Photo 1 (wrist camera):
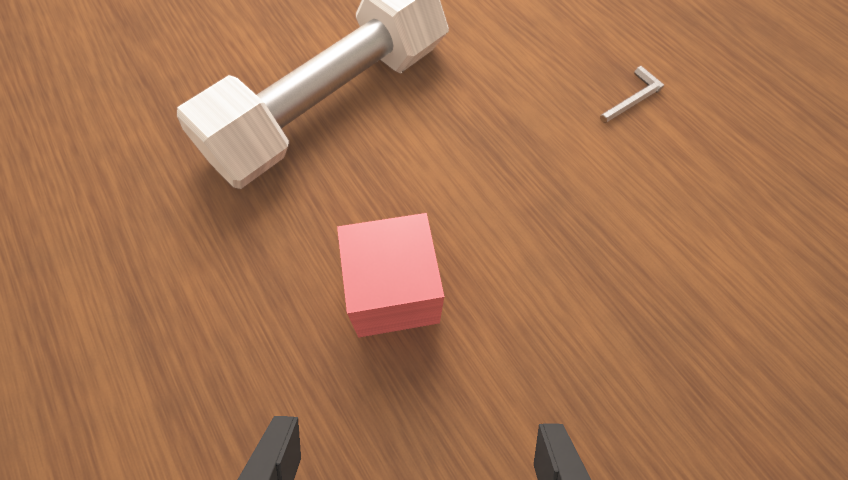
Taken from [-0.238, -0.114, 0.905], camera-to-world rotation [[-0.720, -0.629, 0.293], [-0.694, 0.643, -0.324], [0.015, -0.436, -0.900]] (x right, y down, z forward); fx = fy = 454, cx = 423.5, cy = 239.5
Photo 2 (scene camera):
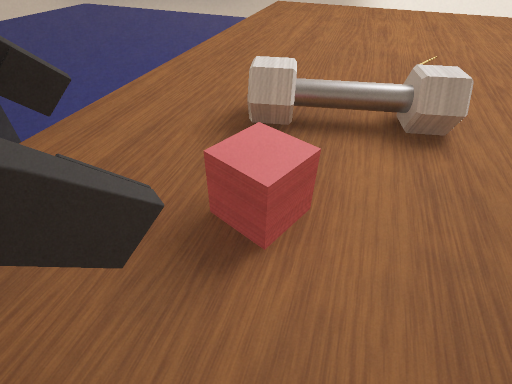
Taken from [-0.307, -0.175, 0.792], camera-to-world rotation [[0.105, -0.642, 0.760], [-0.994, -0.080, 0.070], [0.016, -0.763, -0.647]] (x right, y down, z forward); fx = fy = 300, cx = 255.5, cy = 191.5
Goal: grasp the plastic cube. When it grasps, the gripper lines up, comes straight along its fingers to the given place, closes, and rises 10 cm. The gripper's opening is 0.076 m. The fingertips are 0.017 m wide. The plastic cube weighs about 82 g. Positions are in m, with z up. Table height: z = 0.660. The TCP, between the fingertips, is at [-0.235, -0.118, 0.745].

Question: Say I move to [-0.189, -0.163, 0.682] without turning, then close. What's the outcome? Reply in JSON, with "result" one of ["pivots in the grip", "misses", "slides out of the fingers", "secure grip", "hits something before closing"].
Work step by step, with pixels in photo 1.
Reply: Open fingertips: [340, 305] and [489, 309]
Their height above the table: 0.022 m
Way in: clear.
The fingers overlap it by 0.023 m from their tips.
Width at the pads: 0.047 m
Once gripped, the pads press on it about 10° from head-on.
Weight: about 82 g
Center of mass: [391, 277]
The pads can hold that.
Answer: {"result": "secure grip"}
